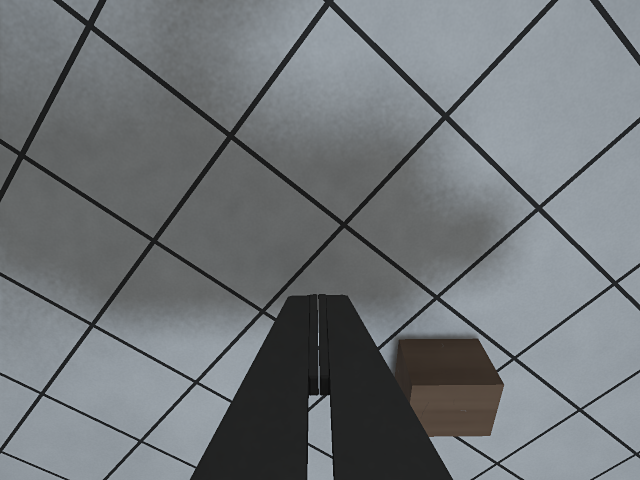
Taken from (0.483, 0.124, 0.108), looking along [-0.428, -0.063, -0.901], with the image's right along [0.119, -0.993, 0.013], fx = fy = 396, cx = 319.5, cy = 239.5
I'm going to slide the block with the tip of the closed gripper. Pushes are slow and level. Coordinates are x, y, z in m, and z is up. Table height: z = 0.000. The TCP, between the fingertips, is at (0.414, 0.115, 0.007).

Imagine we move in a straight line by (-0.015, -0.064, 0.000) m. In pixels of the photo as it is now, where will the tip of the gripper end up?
(504, 356)

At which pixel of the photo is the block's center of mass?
(443, 386)

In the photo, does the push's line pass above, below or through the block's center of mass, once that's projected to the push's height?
Above it

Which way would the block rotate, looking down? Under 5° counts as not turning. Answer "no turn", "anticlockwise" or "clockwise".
clockwise
